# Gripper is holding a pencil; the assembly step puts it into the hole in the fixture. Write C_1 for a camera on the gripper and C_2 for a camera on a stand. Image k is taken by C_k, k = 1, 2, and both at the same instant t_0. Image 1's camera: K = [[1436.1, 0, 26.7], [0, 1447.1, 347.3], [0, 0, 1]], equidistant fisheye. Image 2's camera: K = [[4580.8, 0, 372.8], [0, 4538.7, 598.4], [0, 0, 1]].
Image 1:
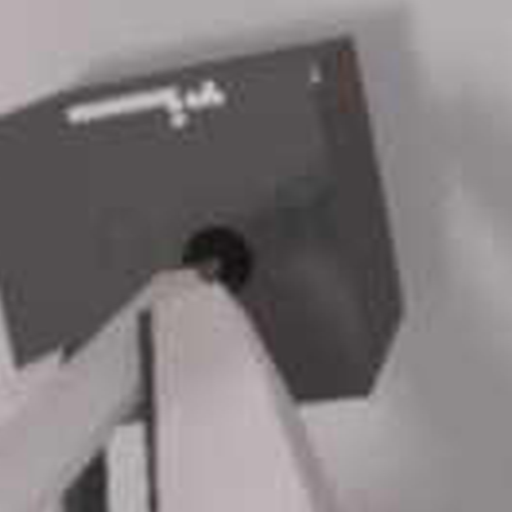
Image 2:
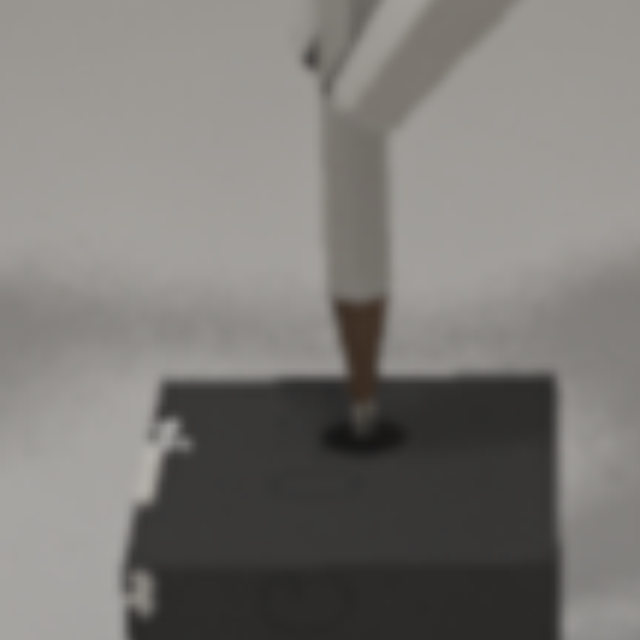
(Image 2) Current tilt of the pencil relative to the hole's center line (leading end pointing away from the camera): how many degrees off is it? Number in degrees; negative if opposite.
0.1

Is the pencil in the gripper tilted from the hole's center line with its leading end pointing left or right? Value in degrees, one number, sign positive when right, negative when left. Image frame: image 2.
-0.4

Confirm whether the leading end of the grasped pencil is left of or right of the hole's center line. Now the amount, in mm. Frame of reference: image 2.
0 mm

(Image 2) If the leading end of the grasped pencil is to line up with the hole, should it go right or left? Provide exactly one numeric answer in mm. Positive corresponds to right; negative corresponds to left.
0
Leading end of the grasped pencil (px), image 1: [215, 263]
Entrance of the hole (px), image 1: [217, 261]
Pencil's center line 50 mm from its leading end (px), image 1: [82, 405]
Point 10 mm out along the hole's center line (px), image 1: [197, 283]
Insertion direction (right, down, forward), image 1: [0.35, -0.29, 0.89]
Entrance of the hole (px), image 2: [363, 437]
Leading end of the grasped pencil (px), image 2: [364, 436]
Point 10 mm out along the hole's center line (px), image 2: [360, 342]
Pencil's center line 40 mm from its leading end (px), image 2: [351, 47]
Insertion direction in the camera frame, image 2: [0.04, 0.90, 0.43]
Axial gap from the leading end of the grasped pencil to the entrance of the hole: 0 mm
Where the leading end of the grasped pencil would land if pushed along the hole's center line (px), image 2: [364, 438]
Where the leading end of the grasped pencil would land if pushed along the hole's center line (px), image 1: [215, 262]
